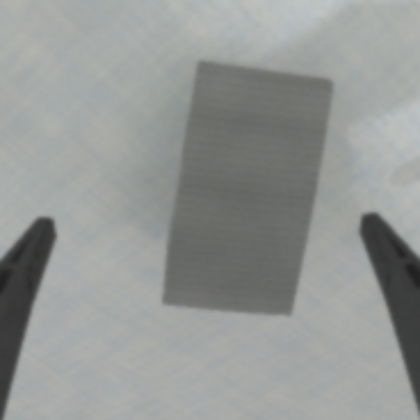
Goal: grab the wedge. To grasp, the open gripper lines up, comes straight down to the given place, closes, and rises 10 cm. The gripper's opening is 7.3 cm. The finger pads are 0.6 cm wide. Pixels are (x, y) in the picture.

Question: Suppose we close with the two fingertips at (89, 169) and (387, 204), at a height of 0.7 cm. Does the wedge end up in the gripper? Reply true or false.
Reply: true
